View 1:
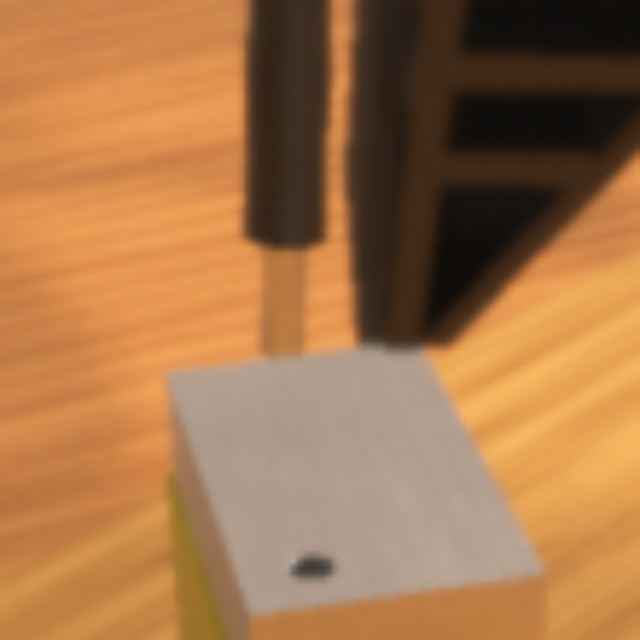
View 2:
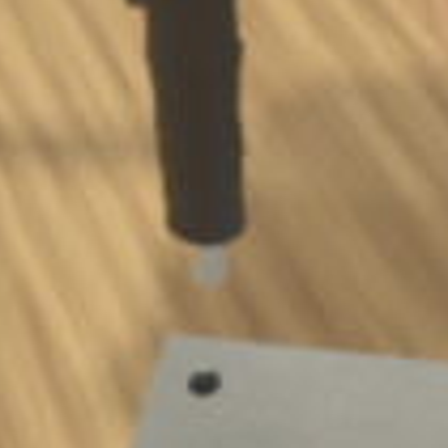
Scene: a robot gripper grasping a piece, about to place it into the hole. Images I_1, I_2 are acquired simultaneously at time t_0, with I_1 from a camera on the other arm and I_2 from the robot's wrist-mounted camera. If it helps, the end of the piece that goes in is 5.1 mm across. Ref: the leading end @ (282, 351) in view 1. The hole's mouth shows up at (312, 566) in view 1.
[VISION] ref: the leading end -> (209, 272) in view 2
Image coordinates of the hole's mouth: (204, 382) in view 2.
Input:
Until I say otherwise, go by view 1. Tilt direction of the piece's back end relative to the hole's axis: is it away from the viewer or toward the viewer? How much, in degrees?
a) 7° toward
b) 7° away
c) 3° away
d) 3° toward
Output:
b
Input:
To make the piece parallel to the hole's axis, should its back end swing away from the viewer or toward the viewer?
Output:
Toward
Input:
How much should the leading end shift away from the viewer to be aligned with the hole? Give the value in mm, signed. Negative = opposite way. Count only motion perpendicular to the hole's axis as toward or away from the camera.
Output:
-3
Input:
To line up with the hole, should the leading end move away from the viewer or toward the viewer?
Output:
Toward
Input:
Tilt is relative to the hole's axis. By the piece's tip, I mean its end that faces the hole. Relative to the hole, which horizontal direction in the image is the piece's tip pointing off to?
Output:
Left
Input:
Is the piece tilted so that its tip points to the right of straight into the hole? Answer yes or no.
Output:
no
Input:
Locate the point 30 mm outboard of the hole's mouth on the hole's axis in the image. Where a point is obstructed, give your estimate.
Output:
(301, 327)
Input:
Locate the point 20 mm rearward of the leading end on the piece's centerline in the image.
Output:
(286, 170)
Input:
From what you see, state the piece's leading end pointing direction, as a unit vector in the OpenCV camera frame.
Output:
[-0.02, 0.87, 0.49]
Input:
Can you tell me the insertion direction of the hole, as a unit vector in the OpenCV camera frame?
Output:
[0.05, 0.80, 0.59]
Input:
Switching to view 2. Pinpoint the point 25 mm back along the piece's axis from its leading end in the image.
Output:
(201, 164)
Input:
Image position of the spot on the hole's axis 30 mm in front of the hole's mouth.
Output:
(177, 259)
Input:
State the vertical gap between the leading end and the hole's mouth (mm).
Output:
26 mm
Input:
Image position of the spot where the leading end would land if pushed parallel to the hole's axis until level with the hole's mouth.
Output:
(228, 376)
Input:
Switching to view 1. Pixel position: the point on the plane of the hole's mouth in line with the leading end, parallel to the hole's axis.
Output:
(293, 552)
